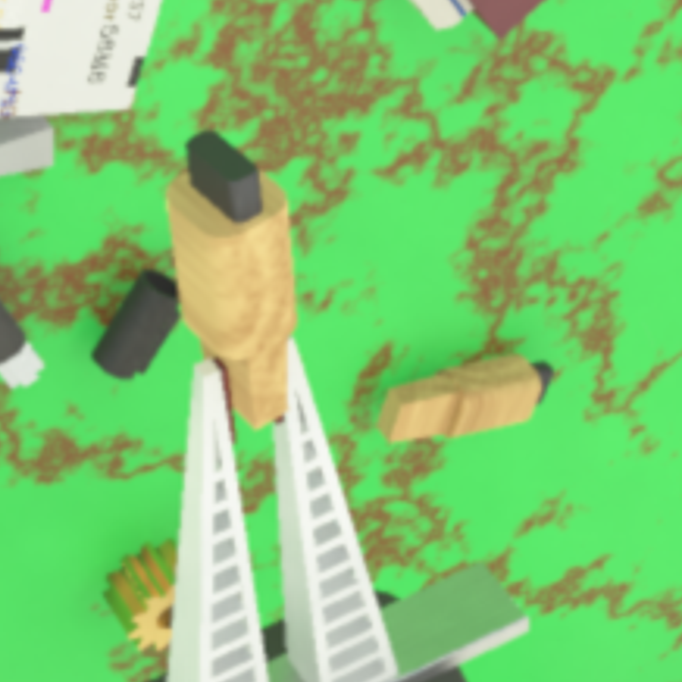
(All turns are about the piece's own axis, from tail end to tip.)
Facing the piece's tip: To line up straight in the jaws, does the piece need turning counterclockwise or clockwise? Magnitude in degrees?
clockwise, 7.6°
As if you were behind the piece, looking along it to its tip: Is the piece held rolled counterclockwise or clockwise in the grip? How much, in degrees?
clockwise, 7.6°
